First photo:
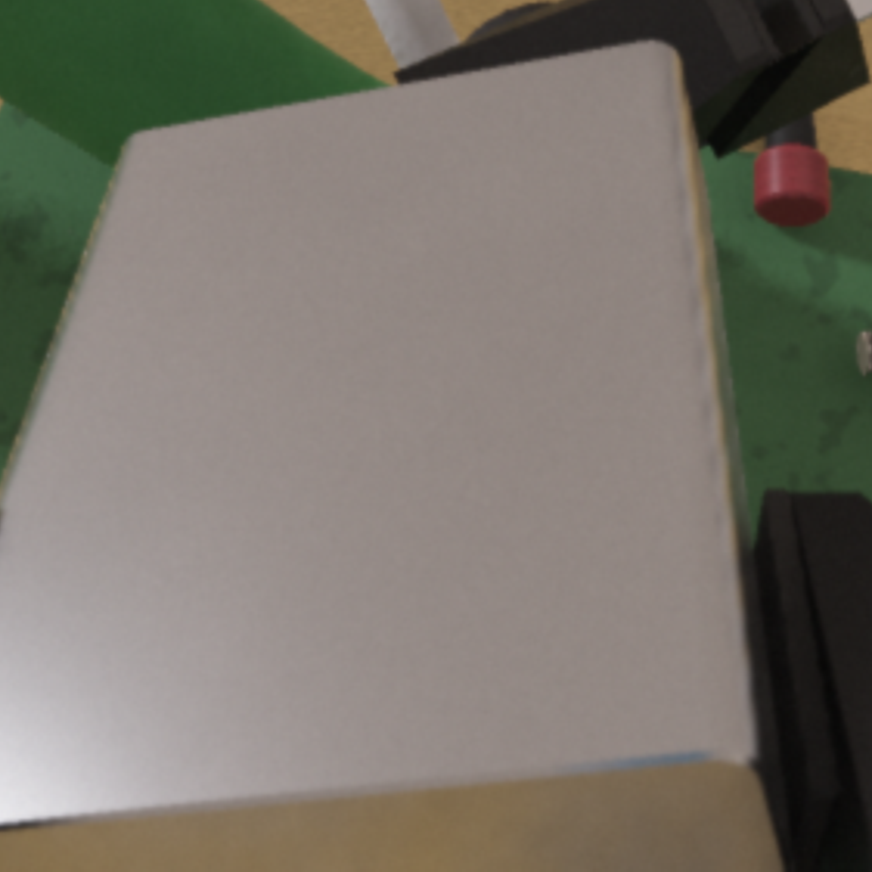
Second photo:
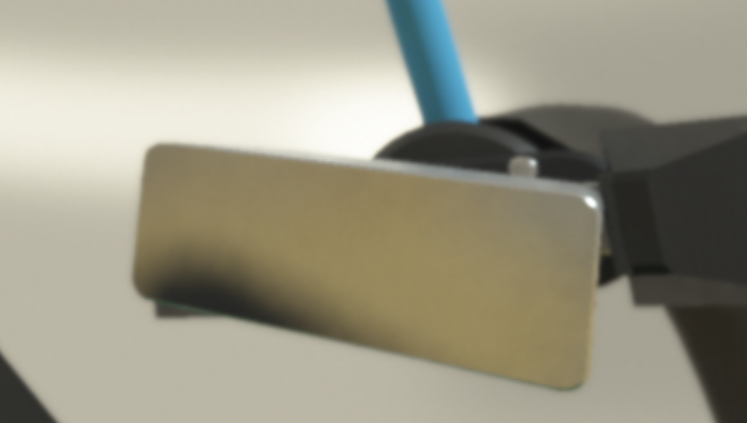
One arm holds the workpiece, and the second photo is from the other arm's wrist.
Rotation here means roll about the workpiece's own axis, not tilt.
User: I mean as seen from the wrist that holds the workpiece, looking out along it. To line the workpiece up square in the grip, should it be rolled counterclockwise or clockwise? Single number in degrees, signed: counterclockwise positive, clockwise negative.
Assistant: -13
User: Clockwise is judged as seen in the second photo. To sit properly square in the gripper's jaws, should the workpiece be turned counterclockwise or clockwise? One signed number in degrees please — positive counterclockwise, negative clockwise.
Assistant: 13
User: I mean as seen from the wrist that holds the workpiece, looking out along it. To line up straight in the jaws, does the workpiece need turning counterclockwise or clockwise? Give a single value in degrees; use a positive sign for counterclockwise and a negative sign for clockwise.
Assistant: -13
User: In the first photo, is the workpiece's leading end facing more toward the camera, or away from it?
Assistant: away
